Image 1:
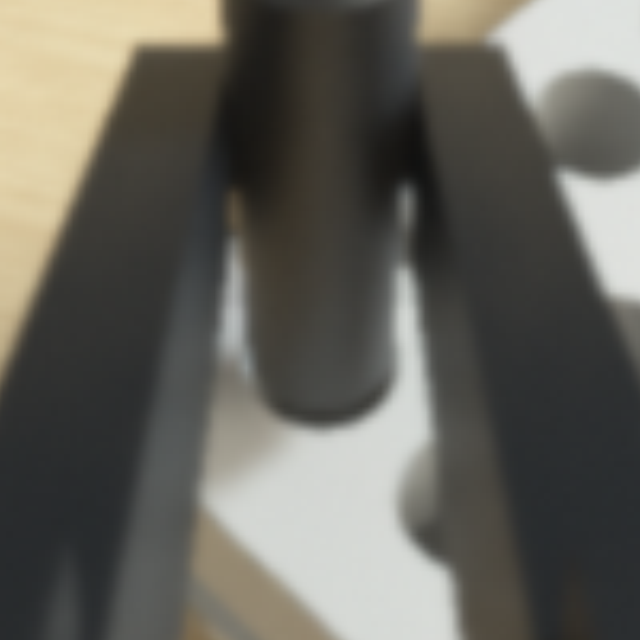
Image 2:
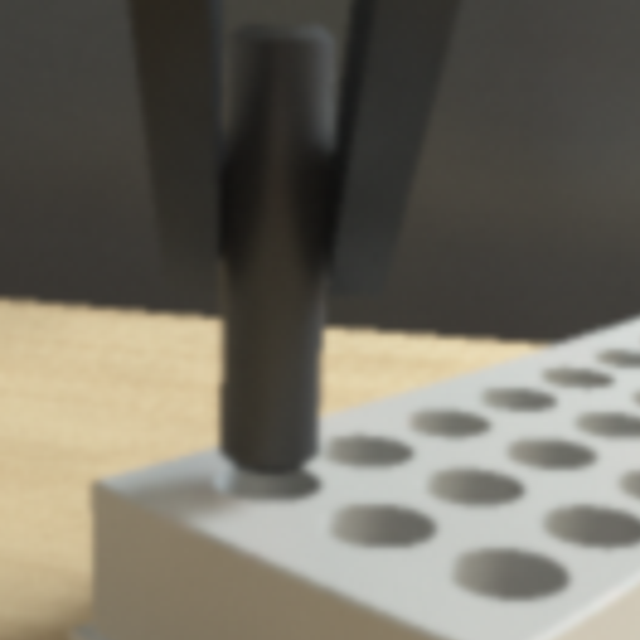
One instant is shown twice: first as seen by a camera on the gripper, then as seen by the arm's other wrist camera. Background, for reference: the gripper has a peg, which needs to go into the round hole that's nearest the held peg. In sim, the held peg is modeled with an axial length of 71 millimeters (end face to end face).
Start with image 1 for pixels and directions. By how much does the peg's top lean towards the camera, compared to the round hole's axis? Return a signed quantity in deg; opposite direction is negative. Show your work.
Tip at (320, 351)
50 mm back along its center line: (319, 81)
If it were straight, that would be at (319, 81)
The difference has a component of 0.0 px nearer to the camera
At about 9.06 px/mm, that's 0.0 / 9.06 = 0.0 mm
Its top leans asin(0.0 / 50) = 0° that way
=> 0
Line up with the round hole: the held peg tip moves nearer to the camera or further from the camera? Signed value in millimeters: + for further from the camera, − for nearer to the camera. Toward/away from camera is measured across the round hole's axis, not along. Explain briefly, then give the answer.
Image 1: tip at (320, 351), round hole at (322, 360)
Image 2: tip at (268, 461), round hole at (269, 482)
Let g be the gap along the axis, d the offset away from image 1's camera, and s the offset to the right in image 1
s ≈ -0.3 mm
In image 1 it looks 1.0 mm out along the axis: 0.47 g + 0.89 d = 1.0
In image 2 it looks 3.5 mm out along the axis: 0.93 g + 0.36 d + 0.01 s = 3.5
Solving: g = 4.2 mm, d = -1.1 mm
=> 1.1
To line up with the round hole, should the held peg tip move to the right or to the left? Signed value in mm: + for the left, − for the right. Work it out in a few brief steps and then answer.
Tip at (320, 351), round hole at (322, 360)
Gap along the axis ≈ 4.2 mm
Pushed straight in, it lands at (320, 368)
Its miss has a component of 2.5 px to the left
Scale that way ≈ 8.66 px/mm
Offset = 2.5 / 8.66 = 0.3 mm
=> -0.3
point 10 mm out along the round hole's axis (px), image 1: (322, 318)
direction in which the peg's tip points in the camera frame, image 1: [0.00, 0.62, 0.78]
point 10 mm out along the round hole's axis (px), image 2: (271, 426)
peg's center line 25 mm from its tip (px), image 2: (272, 315)
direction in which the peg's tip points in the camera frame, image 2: [-0.03, 0.98, 0.18]
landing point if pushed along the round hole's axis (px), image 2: (267, 484)
